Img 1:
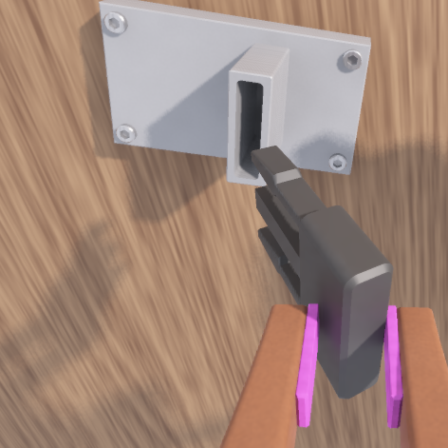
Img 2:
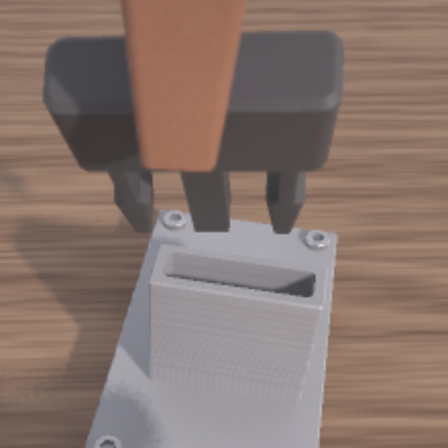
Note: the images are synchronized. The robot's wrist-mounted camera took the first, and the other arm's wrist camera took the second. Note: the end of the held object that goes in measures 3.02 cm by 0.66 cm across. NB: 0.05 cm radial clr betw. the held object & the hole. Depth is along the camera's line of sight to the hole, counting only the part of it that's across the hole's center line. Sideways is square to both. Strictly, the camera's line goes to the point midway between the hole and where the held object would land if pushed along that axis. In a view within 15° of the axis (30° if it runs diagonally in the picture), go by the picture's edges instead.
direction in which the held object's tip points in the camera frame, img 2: [0.13, 0.14, 0.98]
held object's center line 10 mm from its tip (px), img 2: (209, 194)
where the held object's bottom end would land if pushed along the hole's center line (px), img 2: (205, 305)
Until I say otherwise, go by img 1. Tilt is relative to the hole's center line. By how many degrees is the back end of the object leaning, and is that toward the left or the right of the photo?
30°, toward the right.
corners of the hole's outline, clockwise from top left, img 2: (168, 251), (316, 272), (313, 298), (161, 275)
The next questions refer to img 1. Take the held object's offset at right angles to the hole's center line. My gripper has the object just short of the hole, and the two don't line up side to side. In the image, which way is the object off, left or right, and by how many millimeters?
Right, 11.3 mm
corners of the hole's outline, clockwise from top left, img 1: (236, 79), (263, 83), (258, 180), (233, 176)
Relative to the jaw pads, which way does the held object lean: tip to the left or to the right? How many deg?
31 deg left
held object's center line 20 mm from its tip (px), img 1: (299, 241)
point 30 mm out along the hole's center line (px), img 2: (254, 150)
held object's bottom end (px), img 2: (212, 215)
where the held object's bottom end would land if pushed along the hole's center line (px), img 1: (281, 153)
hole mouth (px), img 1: (248, 132)
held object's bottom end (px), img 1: (267, 193)
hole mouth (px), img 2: (238, 274)
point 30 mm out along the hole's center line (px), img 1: (219, 184)
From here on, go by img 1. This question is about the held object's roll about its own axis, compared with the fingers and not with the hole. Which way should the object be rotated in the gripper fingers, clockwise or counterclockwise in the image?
Counterclockwise
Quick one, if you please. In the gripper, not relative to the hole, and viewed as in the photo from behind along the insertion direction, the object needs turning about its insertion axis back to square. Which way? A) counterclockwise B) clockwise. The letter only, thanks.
A
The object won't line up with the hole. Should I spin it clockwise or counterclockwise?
Spin it 7° clockwise.
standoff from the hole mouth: 22.9 mm
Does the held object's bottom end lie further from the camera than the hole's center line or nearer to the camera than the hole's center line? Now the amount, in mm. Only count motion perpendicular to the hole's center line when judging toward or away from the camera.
1.8 mm further
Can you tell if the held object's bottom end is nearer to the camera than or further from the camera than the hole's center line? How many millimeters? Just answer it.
1.8 mm further
